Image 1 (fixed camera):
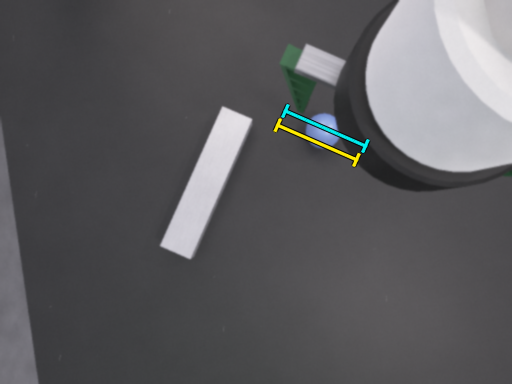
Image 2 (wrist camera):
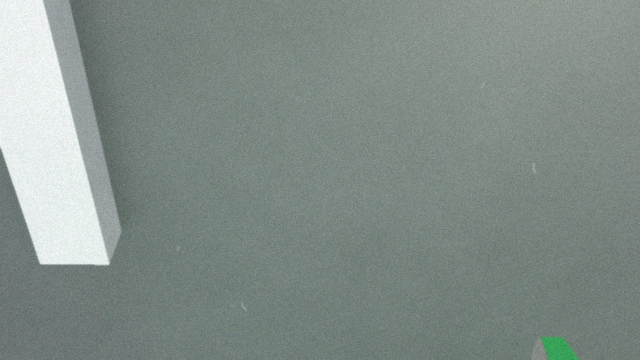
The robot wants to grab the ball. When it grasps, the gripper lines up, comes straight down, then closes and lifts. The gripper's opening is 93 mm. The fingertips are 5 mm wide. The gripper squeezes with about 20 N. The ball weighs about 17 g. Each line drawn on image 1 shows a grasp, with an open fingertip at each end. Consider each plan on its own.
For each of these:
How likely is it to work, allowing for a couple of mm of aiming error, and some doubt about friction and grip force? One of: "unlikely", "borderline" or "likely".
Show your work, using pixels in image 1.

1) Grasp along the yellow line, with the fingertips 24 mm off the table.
Open fingertips: (277, 125) and (356, 159)
Way in: clear.
The fingers overlap it by 7 mm from their tips.
They meet a corner or a slope.
That's too steep for friction to hold.
Answer: unlikely

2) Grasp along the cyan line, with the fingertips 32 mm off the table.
Open fingertips: (285, 110) and (365, 146)
Way in: clear.
The fingers overlap it by 6 mm from their tips.
They meet a corner or a slope.
That's too steep for friction to hold.
Answer: unlikely
